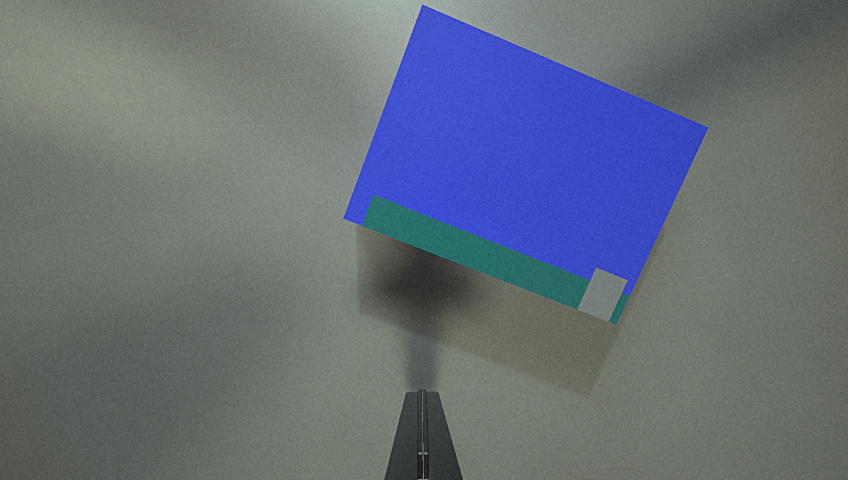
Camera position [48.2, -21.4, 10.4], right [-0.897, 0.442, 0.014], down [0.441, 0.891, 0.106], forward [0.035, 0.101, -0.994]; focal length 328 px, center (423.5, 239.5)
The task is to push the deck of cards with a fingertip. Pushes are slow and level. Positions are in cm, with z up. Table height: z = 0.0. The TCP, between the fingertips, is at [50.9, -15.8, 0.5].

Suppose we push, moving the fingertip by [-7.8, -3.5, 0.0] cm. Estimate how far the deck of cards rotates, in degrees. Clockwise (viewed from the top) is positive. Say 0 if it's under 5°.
-41

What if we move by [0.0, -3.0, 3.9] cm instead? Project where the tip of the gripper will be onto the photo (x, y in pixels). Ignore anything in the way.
[354, 386]
